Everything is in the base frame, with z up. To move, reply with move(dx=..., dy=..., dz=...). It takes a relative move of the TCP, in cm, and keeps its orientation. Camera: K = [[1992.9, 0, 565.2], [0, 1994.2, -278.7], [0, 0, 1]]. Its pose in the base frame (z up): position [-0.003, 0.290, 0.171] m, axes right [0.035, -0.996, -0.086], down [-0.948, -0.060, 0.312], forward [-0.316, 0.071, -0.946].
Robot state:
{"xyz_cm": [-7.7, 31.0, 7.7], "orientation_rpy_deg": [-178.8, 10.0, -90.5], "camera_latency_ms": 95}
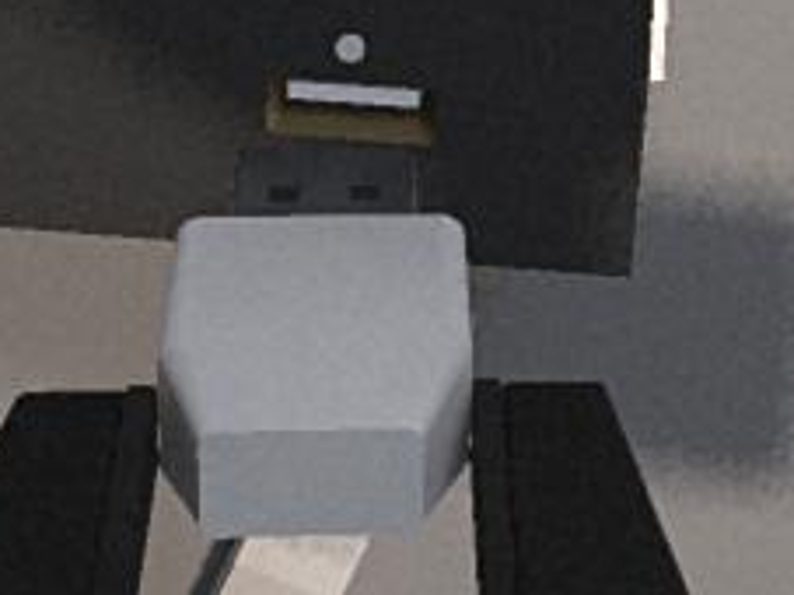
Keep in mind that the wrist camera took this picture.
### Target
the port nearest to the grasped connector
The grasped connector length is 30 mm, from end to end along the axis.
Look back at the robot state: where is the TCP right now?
[-7.7, 31.0, 7.7]

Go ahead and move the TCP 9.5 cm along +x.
move(dx=9.5, dy=0.0, dz=0.0)
